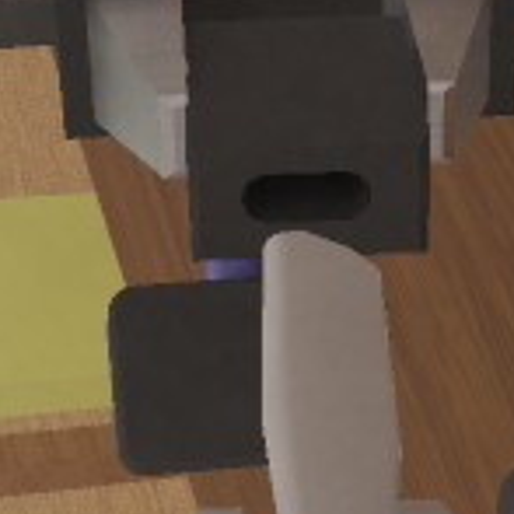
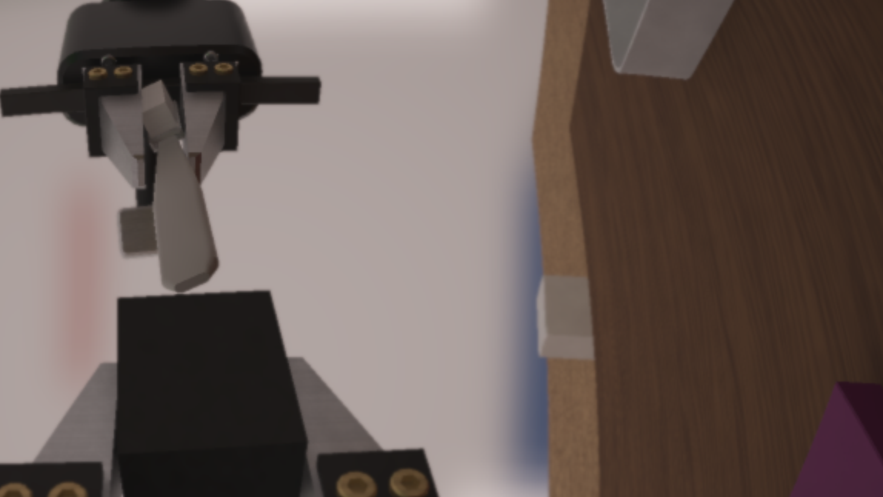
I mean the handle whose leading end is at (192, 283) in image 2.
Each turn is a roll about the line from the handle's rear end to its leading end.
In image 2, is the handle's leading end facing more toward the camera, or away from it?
toward
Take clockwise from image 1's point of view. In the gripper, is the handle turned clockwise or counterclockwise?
clockwise
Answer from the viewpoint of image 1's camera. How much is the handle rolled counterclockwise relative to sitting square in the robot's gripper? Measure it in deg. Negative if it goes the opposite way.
-24
